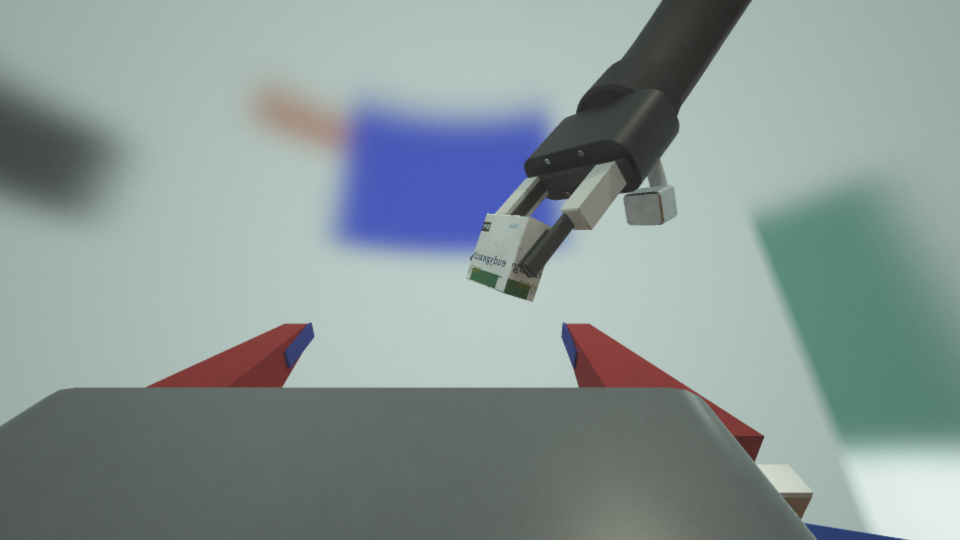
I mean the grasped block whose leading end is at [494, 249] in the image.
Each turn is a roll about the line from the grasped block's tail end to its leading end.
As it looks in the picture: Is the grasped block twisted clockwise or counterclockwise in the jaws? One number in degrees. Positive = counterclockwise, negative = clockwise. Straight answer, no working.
-4.6
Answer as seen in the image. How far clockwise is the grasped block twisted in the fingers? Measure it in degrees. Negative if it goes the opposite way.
4.6
